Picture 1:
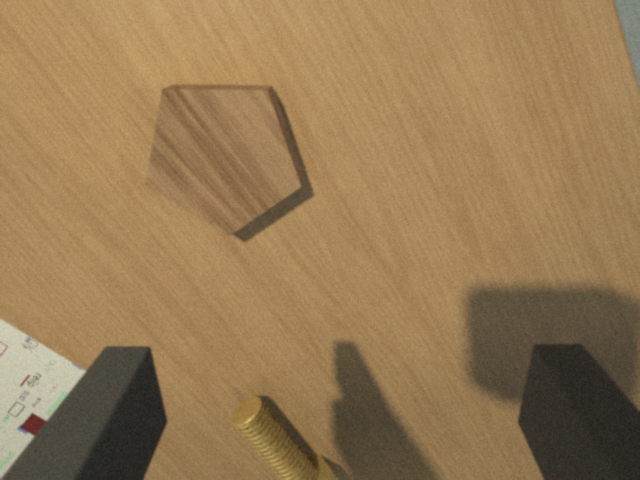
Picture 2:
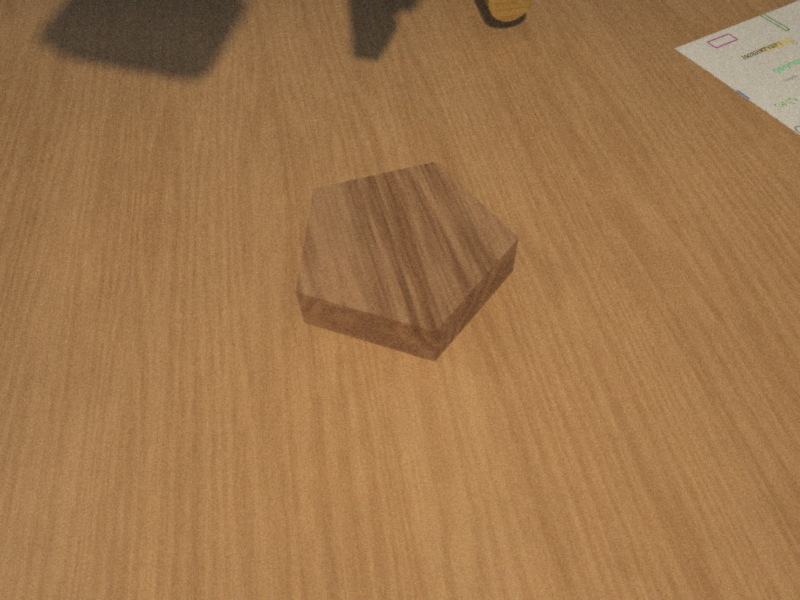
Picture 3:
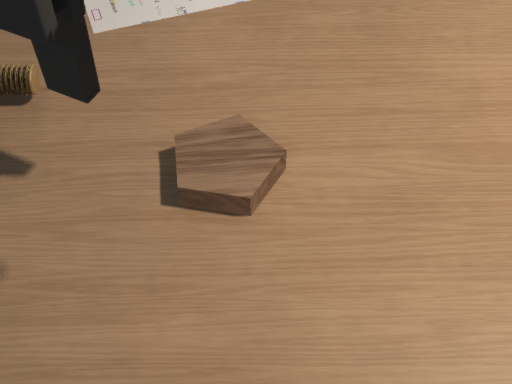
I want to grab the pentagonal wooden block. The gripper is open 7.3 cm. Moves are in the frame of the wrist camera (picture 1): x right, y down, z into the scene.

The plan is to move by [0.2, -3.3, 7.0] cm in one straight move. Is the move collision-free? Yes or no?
Yes

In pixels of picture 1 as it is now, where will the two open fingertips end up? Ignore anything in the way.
[234, 229] and [442, 226]

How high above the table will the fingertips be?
5.3 cm
